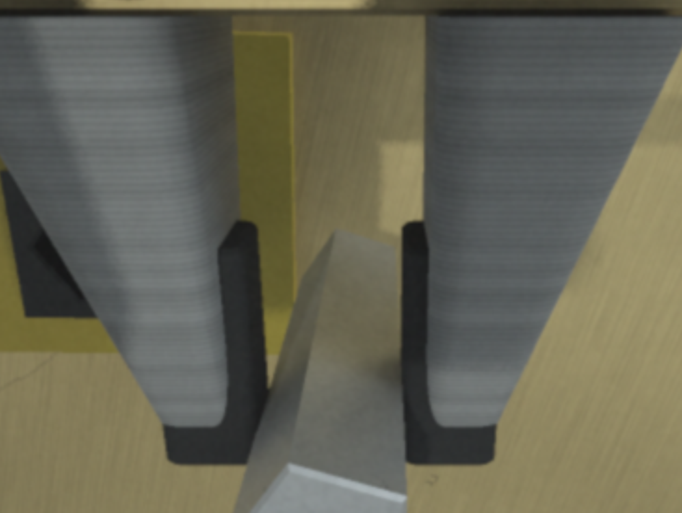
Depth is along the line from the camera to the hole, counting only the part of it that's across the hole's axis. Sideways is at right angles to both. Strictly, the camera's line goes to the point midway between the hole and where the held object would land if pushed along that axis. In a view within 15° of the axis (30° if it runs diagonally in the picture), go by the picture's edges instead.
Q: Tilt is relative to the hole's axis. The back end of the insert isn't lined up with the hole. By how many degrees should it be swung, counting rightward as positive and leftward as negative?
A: +3°

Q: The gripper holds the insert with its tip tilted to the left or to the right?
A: The tip is tilted to the right.

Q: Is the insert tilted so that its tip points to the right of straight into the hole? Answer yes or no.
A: yes

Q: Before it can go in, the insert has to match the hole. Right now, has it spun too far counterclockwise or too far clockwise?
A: counterclockwise

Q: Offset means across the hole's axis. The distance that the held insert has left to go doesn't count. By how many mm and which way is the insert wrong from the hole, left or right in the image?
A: 41.4 mm right
